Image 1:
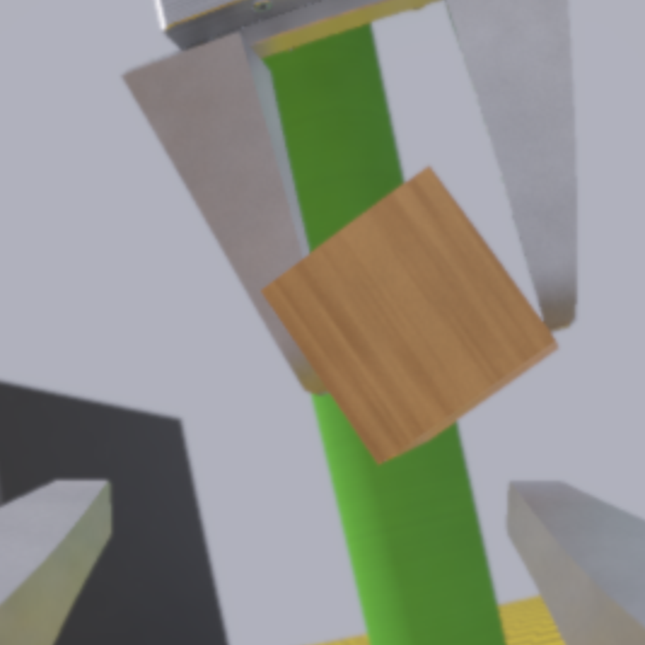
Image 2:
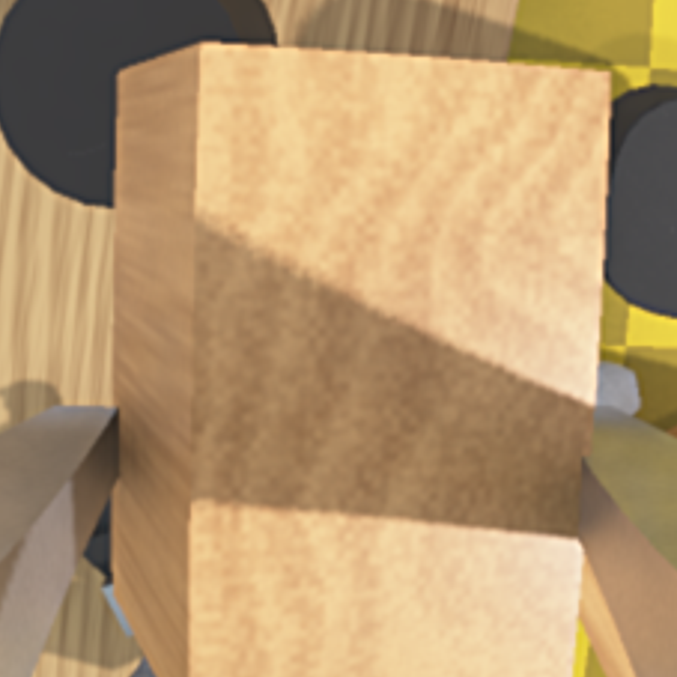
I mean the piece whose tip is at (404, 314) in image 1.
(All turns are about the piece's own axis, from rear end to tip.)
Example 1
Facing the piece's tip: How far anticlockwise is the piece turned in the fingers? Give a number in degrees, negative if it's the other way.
20
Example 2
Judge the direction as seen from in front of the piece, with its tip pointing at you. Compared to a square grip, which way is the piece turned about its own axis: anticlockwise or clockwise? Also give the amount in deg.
20° anticlockwise
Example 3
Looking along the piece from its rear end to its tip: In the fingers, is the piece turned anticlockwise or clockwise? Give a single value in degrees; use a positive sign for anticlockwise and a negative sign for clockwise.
-20
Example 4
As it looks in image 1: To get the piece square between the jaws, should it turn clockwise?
yes
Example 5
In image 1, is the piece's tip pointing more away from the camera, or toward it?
toward
